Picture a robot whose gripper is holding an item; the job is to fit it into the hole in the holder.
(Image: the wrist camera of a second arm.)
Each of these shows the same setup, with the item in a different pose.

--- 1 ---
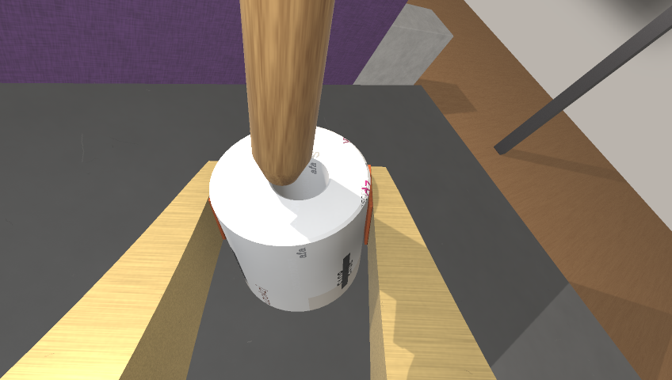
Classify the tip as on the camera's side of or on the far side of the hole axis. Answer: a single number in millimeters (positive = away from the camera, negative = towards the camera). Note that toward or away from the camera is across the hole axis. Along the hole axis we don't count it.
1.3
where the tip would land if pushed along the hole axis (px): [282, 173]
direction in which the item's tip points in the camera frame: [-0.15, 0.55, 0.82]

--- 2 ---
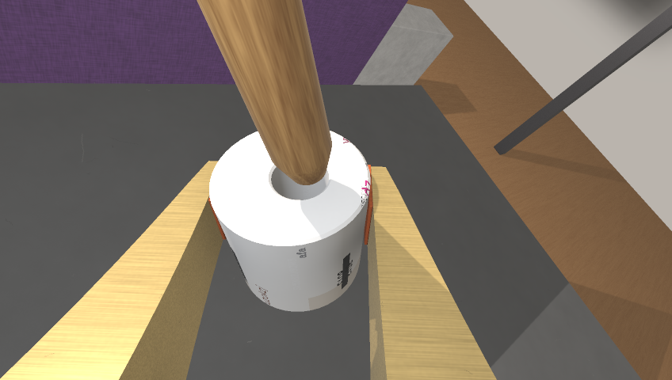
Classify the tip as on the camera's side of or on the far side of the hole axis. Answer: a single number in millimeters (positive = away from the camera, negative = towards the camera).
-2.3
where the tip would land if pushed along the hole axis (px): [309, 181]
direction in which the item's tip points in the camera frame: [0.13, 0.54, 0.83]

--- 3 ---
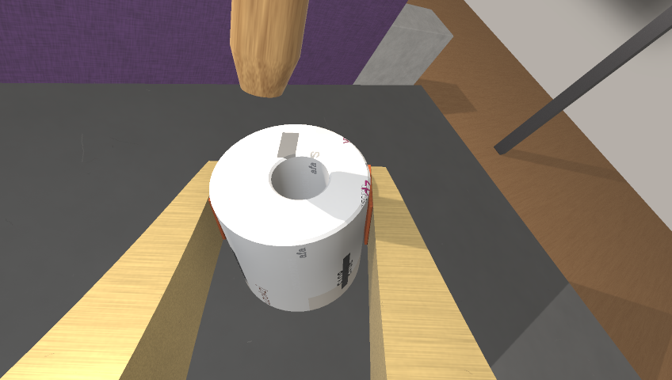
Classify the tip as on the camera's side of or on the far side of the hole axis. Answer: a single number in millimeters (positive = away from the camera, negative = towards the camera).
6.5
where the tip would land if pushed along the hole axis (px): [274, 159]
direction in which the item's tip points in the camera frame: [-0.22, 0.80, 0.56]

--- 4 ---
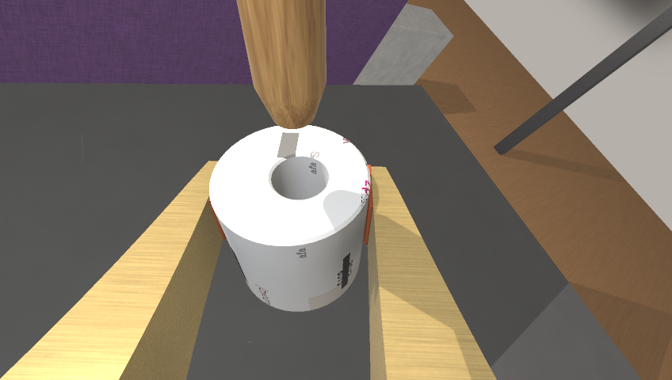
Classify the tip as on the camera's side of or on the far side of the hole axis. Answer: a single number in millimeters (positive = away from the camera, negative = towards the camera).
0.0
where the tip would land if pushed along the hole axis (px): [300, 175]
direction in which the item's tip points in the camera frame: [-0.01, 0.63, 0.78]
